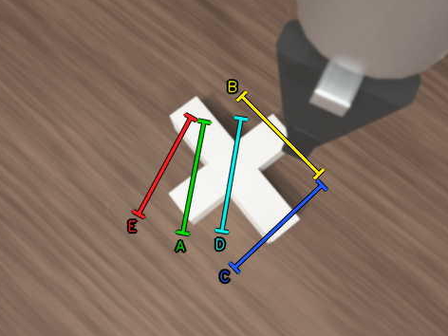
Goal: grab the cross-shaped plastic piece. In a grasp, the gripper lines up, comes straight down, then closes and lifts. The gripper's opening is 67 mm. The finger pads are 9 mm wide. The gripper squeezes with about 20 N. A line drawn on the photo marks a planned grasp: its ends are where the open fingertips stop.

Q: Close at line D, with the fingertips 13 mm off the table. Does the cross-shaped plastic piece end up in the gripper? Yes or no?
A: Yes
